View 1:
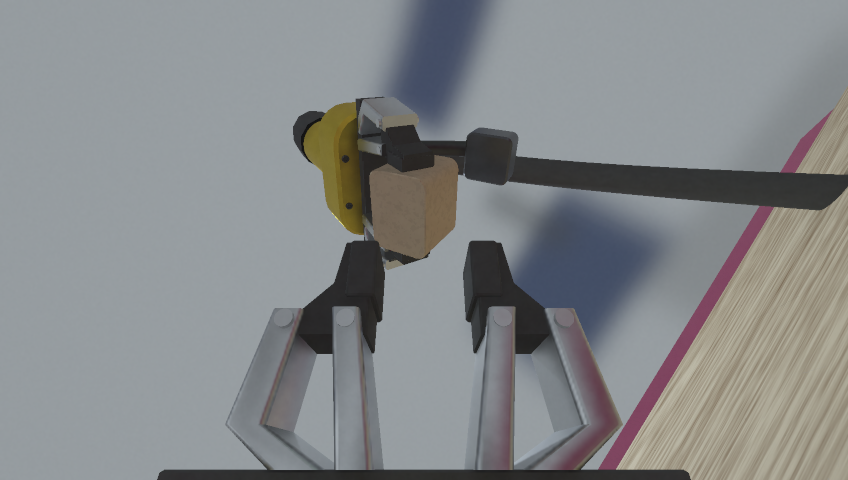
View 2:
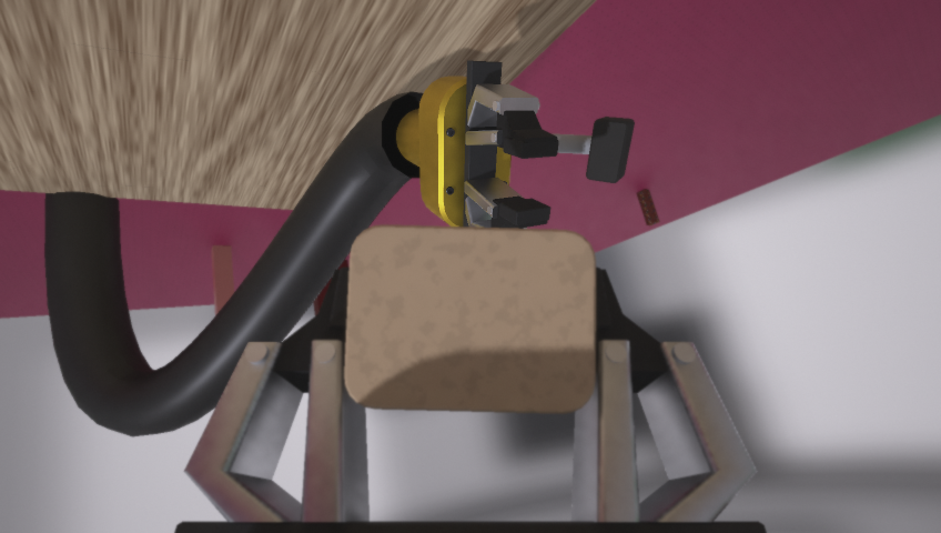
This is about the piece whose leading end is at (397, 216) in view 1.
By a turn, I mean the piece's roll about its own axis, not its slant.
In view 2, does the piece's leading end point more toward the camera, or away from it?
Away
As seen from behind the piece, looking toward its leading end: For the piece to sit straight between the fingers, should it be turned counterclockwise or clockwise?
Counterclockwise
